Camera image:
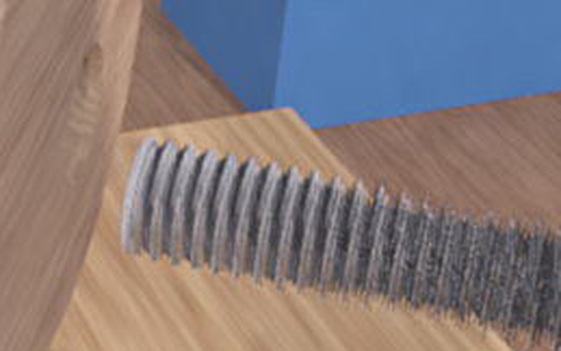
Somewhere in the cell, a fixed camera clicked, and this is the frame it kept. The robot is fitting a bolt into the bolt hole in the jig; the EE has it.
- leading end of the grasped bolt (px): [134, 194]
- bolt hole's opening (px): [84, 114]
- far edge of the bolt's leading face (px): [144, 195]
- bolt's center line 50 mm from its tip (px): [469, 270]
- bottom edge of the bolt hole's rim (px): [72, 175]
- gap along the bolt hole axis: 11 mm
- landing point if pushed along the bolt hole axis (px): [66, 180]
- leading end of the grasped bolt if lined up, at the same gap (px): [150, 127]

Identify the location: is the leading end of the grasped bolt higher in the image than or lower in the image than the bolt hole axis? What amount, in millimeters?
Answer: lower, 11 mm

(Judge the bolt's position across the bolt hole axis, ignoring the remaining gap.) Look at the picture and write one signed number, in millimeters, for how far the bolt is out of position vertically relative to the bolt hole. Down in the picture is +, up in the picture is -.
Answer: +11 mm

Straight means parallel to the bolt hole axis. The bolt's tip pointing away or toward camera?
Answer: away

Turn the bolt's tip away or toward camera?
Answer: toward

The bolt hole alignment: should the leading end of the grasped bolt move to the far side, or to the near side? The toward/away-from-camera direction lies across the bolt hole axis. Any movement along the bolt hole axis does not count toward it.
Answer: far side

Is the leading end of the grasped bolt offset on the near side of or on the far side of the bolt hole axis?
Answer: near side
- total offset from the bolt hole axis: 12 mm
